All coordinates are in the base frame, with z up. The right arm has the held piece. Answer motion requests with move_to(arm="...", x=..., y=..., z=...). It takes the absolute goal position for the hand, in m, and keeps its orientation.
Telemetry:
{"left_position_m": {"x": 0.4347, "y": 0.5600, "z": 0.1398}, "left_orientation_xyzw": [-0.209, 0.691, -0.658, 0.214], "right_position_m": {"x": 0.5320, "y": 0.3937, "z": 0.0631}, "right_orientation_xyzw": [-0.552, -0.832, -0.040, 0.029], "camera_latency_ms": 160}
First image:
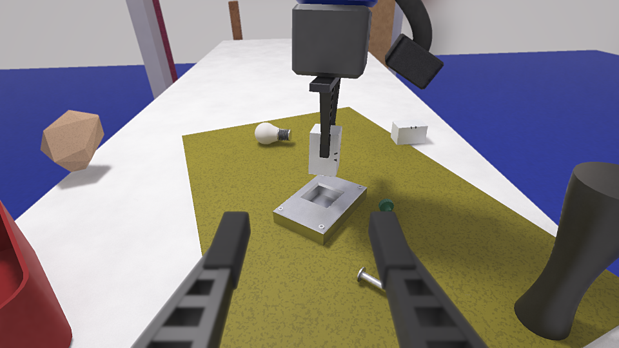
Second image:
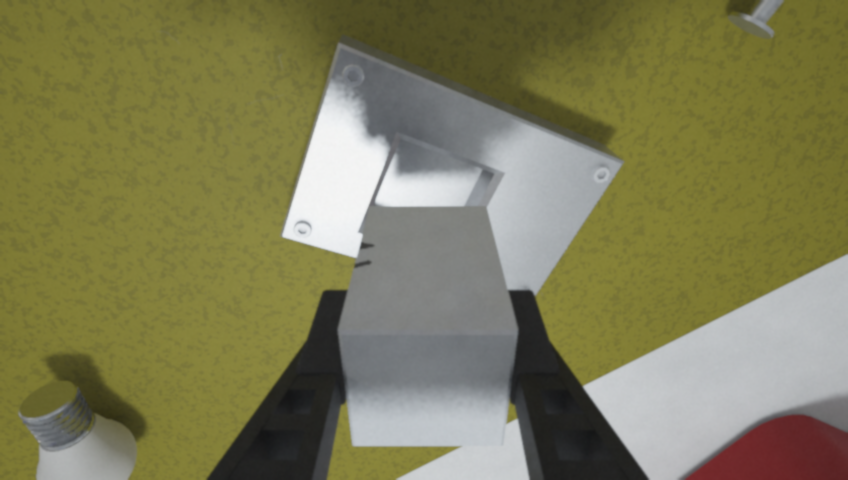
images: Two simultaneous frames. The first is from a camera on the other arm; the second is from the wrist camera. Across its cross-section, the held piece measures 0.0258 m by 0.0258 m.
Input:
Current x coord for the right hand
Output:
0.5320 m

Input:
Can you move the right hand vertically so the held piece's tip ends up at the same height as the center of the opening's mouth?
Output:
move_to(arm="right", x=0.5320, y=0.3937, z=0.0356)
